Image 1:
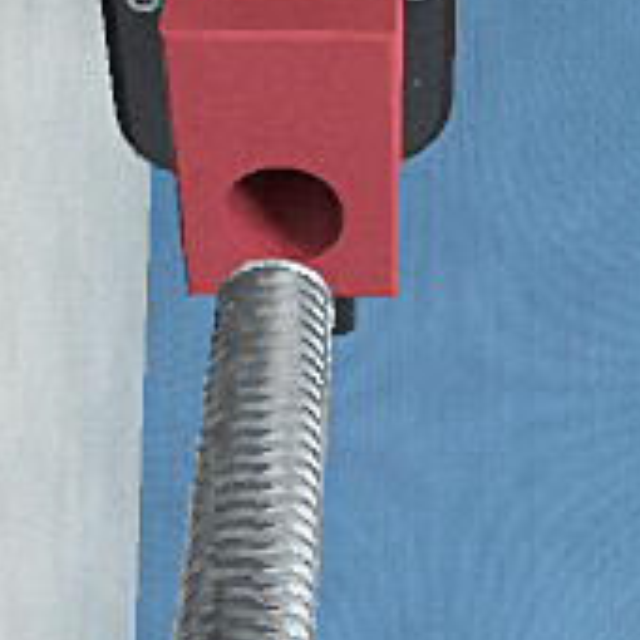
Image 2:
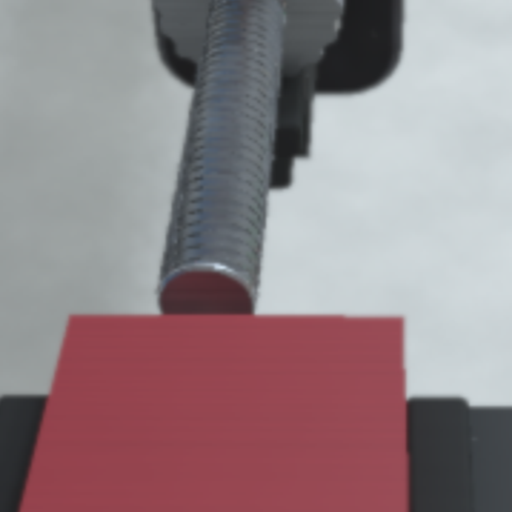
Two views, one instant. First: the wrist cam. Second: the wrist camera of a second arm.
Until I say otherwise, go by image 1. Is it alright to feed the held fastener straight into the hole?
Yes. It's lined up and straight, so slide it straight in.
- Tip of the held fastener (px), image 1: [275, 299]
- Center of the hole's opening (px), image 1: [283, 215]
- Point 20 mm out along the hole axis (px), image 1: [270, 346]
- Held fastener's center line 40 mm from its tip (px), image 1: [245, 616]
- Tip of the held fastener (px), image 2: [206, 304]
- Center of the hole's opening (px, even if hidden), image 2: [193, 390]
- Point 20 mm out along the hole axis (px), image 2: [211, 264]
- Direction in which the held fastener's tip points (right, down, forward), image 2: [0.00, 0.61, -0.79]
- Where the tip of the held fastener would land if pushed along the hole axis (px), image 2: [193, 390]
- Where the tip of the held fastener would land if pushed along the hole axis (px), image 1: [282, 215]
